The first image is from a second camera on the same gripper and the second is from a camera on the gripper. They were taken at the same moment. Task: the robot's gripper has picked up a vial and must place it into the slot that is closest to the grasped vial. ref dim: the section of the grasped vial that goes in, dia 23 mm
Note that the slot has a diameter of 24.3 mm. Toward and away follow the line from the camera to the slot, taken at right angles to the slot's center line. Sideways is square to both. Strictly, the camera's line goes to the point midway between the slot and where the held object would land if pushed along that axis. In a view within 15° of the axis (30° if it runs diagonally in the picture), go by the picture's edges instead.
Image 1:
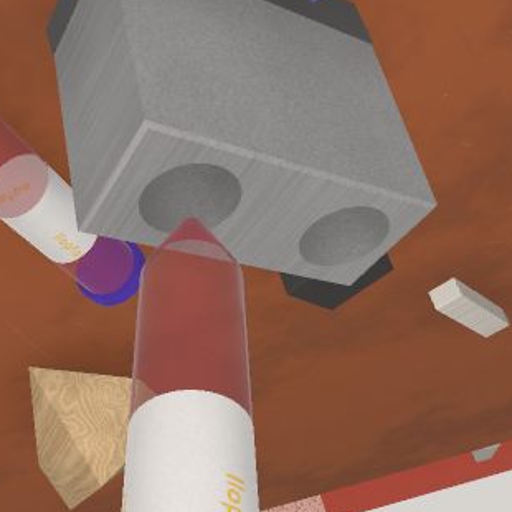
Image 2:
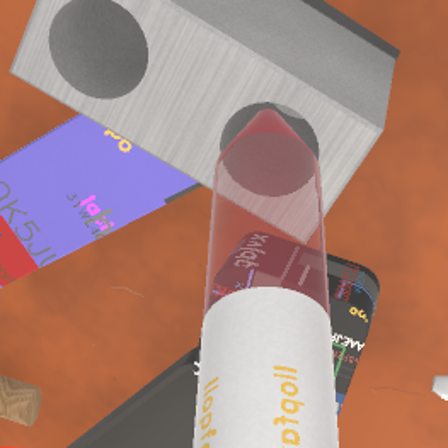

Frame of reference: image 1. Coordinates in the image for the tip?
[191, 227]
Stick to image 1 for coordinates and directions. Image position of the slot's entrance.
[190, 200]
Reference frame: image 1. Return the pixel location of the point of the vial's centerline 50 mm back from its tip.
[191, 376]
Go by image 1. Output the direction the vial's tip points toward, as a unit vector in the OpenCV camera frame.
[-0.01, -0.71, 0.70]
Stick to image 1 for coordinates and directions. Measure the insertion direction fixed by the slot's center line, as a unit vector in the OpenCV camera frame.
[-0.18, -0.86, 0.47]
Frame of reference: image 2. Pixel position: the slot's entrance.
[269, 150]
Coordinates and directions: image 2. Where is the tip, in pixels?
[267, 118]
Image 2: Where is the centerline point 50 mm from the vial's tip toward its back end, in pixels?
[267, 272]
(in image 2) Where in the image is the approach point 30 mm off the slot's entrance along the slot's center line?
[243, 203]
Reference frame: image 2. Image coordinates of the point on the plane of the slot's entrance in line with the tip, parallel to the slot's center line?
[268, 117]
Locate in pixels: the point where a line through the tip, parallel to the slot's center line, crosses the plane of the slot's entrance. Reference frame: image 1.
[191, 223]
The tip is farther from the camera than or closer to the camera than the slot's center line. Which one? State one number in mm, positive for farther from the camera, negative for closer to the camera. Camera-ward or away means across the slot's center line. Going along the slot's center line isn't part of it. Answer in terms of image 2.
-7.6
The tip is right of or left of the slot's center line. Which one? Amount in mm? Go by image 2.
Left, 3.7 mm
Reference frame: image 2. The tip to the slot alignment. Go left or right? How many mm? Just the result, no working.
Right, 3.7 mm
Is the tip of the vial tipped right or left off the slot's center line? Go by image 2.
Left
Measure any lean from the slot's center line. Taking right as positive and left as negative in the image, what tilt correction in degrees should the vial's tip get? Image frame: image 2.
16°
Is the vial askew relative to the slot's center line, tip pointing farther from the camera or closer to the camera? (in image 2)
Closer
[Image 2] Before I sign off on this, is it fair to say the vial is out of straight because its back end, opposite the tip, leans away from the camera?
Yes
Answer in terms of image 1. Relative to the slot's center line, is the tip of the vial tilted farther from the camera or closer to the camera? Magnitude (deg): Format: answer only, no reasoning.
Farther, 17°
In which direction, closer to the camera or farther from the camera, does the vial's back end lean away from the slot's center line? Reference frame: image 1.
Closer
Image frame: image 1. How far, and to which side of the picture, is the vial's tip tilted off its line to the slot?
7° to the right
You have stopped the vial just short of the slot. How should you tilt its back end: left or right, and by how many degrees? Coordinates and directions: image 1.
Right, 7°
